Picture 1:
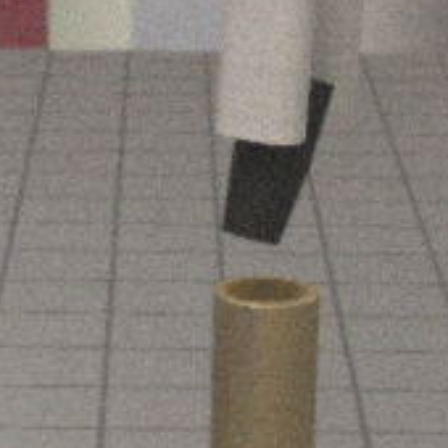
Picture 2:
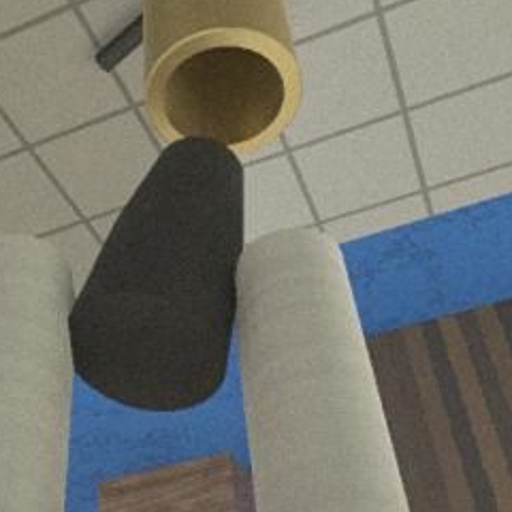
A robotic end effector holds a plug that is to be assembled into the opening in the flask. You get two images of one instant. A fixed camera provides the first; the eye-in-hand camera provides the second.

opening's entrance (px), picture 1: [266, 290]
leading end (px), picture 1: [250, 236]
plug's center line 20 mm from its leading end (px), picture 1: [270, 160]
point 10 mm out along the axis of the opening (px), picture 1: [267, 252]
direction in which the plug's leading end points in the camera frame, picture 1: [-0.25, 0.95, 0.17]
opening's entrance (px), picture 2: [223, 99]
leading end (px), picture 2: [199, 176]
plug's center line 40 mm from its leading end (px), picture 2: [147, 343]
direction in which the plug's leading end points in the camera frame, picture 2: [0.21, -0.63, 0.75]
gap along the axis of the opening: 0.012 m
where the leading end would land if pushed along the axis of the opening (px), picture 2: [195, 129]
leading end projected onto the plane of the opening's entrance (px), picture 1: [249, 282]
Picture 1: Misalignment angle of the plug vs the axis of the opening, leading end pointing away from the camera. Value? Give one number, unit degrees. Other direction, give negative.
-9
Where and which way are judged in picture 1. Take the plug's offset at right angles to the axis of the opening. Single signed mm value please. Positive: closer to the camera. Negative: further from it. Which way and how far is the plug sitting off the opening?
-7
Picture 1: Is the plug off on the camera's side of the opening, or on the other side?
the other side
